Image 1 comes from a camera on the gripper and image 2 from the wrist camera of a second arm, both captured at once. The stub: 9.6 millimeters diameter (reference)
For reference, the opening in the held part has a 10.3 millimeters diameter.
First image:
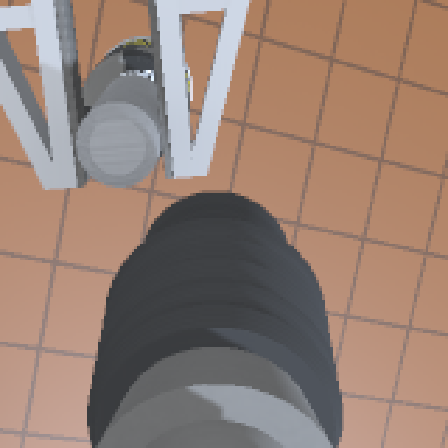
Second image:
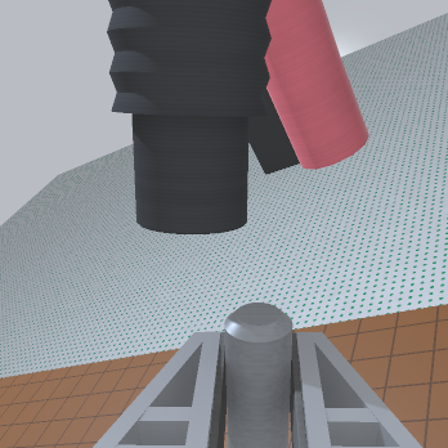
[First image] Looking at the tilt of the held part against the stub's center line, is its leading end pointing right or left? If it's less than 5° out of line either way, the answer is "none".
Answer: none

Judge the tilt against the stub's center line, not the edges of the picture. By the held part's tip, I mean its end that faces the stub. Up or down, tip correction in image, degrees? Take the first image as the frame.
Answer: Down 9°

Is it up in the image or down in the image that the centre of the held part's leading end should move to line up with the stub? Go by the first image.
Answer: Up

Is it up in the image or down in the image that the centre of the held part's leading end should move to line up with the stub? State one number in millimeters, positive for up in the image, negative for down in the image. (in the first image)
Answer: 11.1

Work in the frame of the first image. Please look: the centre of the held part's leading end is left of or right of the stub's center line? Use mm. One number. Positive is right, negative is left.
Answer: 10.9

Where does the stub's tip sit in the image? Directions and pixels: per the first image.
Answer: [117, 147]

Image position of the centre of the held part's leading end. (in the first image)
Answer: [215, 262]

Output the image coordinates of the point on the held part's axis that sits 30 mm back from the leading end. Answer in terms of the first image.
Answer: [215, 392]

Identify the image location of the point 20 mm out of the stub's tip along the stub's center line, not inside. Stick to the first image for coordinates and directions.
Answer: [104, 176]

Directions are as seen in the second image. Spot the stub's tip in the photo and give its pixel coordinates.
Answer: [258, 313]

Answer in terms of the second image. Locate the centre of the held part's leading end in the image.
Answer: [192, 222]

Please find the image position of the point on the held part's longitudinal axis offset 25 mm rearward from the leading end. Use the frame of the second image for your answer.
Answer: [190, 38]

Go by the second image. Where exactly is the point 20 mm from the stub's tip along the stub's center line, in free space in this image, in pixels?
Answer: [259, 171]

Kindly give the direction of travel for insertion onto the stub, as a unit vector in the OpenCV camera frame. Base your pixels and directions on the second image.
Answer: [0.00, 0.87, 0.49]

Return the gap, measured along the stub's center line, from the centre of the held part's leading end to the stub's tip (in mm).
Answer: 8.7 mm

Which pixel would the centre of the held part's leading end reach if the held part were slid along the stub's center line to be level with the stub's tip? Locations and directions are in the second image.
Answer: [195, 274]

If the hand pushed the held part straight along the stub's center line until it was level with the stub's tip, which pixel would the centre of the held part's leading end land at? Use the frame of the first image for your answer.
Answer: [214, 245]
